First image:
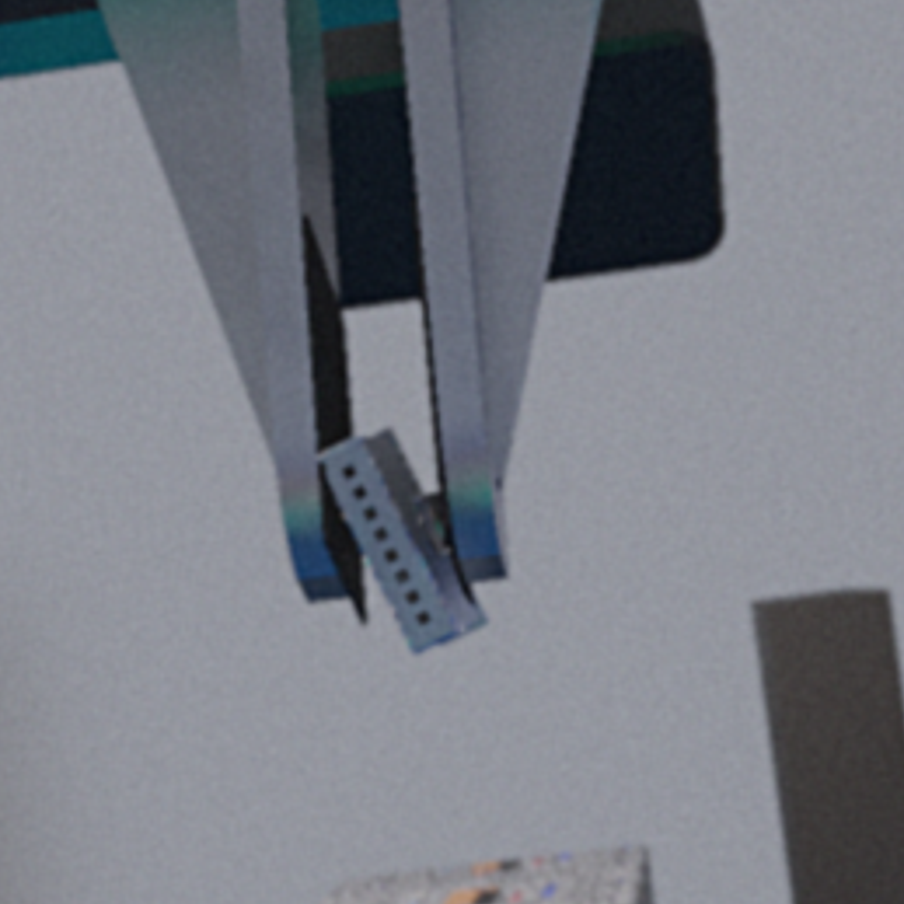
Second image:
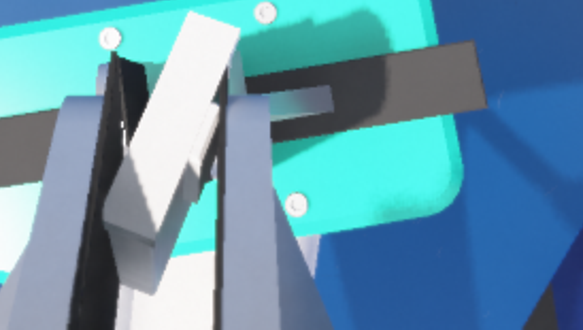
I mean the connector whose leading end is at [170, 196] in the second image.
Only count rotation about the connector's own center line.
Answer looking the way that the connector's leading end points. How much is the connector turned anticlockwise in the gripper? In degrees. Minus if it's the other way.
-20

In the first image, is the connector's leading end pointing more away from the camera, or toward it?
Toward

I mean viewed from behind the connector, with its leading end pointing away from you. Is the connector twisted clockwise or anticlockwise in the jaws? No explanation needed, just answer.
Clockwise

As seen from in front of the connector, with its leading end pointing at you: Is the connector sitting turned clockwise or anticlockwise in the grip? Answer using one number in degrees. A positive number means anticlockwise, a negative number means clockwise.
20
